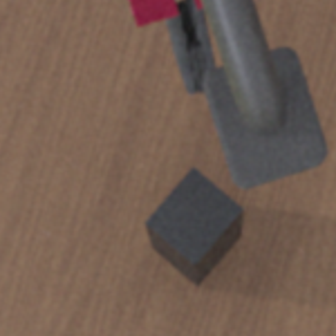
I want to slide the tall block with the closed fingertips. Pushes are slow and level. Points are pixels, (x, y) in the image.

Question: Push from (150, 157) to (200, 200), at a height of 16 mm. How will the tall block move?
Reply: It slides, and turns clockwise by about 30° (seen from above).
